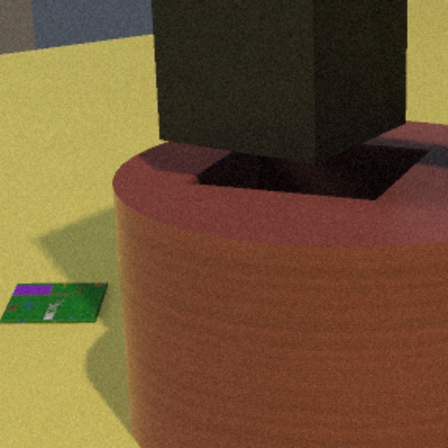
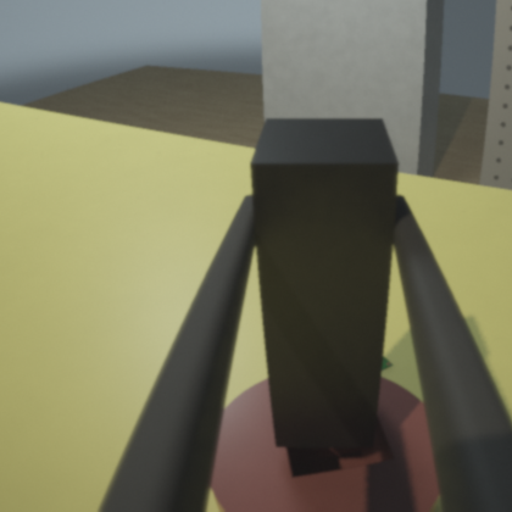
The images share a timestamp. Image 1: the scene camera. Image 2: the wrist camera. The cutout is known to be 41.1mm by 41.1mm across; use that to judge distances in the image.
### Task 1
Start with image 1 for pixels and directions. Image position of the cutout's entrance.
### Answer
(312, 165)
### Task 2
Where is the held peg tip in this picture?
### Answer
(285, 131)
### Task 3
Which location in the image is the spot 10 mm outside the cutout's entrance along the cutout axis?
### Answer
(311, 119)
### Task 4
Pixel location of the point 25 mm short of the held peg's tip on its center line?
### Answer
(282, 10)
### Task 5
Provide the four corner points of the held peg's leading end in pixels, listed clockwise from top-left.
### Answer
(159, 139), (258, 103), (406, 123), (315, 164)
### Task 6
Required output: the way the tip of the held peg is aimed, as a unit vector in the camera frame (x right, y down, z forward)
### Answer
[0.00, 0.87, 0.49]
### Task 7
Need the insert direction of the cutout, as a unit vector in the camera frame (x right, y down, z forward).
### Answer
[0.00, 0.87, 0.49]
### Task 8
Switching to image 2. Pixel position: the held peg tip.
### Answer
(324, 412)
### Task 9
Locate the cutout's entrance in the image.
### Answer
(332, 430)
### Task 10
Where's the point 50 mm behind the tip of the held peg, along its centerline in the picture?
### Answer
(324, 328)
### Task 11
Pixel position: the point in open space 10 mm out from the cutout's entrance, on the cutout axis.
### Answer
(332, 416)
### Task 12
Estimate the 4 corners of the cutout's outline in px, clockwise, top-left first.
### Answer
(278, 402), (366, 389), (393, 458), (292, 476)
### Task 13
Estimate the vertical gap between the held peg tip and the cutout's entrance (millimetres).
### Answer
7.6 mm
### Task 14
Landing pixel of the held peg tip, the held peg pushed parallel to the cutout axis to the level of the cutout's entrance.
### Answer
(324, 422)
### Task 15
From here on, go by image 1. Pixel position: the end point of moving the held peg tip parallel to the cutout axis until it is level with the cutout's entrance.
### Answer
(285, 166)
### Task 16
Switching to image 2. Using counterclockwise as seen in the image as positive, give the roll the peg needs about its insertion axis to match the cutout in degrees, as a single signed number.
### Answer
12
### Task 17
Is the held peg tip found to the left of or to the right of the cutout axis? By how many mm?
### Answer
Left, 3.5 mm
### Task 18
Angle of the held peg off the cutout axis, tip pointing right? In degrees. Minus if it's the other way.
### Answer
0
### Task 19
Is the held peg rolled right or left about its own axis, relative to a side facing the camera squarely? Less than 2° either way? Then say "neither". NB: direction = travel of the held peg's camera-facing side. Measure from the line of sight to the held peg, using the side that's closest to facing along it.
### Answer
neither
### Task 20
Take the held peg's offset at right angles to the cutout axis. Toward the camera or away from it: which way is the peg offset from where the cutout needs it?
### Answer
Away
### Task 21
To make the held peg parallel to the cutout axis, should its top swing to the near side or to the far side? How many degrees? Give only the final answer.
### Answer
0°
